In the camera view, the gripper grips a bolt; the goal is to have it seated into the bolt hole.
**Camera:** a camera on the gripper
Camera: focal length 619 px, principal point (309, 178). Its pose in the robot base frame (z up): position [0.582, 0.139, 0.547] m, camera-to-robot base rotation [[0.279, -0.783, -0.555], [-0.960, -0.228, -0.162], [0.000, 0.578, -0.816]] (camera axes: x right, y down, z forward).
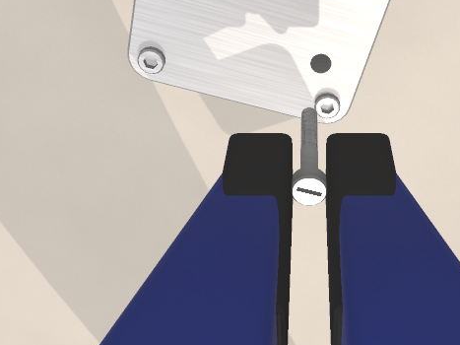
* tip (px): (309, 114)
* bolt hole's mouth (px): (320, 63)
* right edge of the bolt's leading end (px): (317, 113)
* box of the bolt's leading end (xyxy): [301, 106, 317, 121]
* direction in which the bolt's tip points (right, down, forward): [0.00, -0.58, 0.82]
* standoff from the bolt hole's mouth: 25.1 mm
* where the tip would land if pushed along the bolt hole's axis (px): (309, 56)
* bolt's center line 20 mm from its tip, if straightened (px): (309, 177)
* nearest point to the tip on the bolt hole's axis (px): (323, 121)
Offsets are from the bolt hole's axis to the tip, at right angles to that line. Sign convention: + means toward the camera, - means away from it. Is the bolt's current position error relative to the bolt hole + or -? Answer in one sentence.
The error is +.
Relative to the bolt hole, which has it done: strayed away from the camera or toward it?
toward
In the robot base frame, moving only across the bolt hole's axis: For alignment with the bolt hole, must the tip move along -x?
yes
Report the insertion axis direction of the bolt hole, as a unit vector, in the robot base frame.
[0.00, 0.00, -1.00]
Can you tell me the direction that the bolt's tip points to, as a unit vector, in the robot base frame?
[0.00, 0.00, -1.00]
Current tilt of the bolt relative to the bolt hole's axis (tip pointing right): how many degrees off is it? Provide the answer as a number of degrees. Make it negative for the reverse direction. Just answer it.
0
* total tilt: 0°
